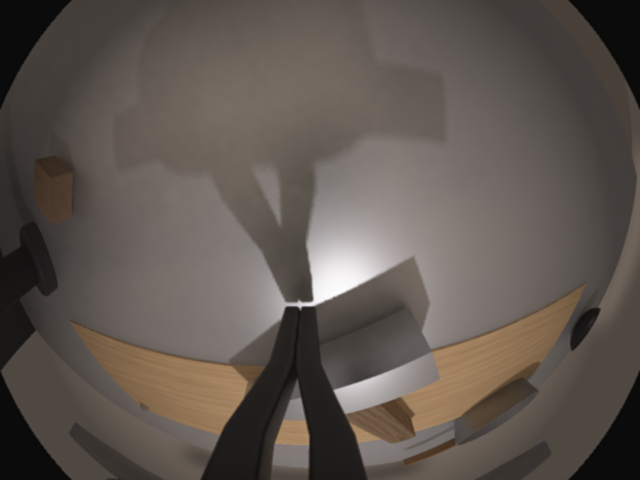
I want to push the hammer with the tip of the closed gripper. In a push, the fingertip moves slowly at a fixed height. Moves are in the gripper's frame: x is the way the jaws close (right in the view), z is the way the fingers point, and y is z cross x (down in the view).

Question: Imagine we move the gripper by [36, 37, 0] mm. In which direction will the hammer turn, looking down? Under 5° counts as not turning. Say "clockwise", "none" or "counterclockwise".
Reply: clockwise

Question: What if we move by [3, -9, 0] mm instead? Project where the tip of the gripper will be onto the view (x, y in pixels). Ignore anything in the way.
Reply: [307, 301]

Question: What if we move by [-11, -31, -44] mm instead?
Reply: [227, 342]

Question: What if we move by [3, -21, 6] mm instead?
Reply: [306, 269]
